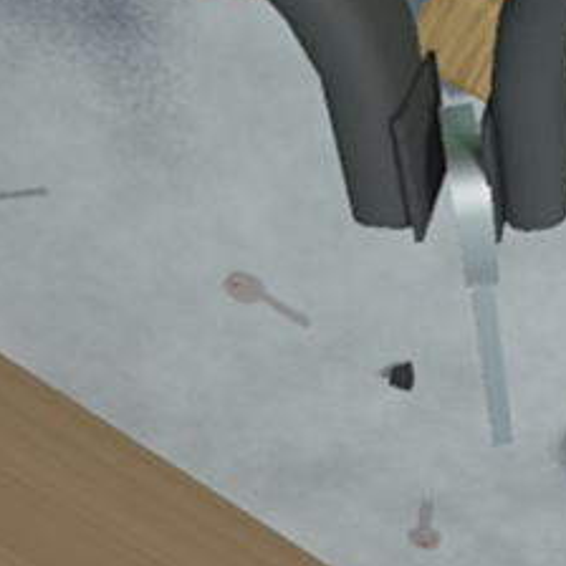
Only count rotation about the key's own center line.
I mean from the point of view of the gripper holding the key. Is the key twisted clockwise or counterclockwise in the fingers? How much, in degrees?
counterclockwise, 15 deg
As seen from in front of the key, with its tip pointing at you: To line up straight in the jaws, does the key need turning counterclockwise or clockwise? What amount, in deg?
counterclockwise, 15 deg
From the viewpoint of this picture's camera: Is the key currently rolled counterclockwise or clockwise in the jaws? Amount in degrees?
counterclockwise, 15 deg
